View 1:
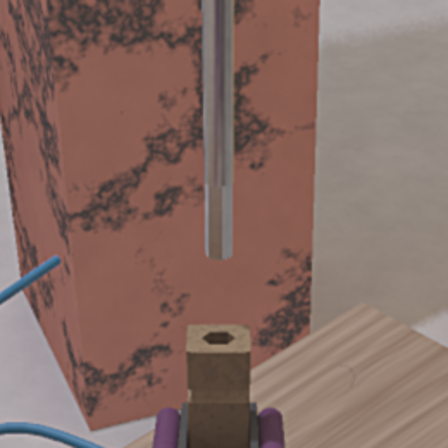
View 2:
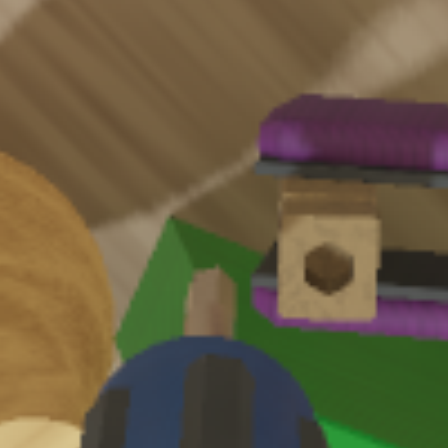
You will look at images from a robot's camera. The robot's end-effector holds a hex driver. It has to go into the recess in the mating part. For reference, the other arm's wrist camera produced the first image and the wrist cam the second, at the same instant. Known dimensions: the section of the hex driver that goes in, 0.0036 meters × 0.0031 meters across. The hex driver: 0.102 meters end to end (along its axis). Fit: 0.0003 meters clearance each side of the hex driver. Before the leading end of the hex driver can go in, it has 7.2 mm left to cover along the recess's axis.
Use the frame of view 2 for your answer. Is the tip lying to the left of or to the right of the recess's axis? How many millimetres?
9 mm left
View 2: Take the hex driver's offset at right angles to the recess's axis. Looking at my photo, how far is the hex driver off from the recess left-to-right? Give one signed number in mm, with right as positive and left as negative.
-9 mm
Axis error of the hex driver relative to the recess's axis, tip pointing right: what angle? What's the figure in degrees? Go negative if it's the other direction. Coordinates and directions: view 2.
0
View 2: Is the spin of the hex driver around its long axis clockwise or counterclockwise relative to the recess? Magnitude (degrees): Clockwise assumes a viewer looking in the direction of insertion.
16° clockwise
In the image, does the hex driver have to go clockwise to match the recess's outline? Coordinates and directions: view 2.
No.
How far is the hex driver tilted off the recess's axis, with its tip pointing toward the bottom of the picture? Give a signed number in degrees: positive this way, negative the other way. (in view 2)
0
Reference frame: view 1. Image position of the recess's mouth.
[218, 338]
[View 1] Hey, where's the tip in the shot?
[219, 255]
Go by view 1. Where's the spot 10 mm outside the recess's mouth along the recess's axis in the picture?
[218, 264]
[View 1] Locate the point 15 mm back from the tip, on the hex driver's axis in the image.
[218, 142]
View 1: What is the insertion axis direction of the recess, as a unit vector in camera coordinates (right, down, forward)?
[0.00, 0.85, 0.53]
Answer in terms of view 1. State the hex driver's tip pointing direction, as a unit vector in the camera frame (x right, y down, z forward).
[0.00, 0.85, 0.53]
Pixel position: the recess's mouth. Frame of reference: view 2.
[328, 268]
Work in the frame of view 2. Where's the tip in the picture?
[211, 289]
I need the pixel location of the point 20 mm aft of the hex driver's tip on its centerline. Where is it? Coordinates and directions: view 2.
[207, 366]
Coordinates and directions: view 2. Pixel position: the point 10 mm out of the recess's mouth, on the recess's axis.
[330, 303]
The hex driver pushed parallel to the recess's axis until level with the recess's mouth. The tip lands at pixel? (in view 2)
[212, 264]
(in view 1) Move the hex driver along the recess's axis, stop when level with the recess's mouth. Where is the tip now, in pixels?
[219, 307]
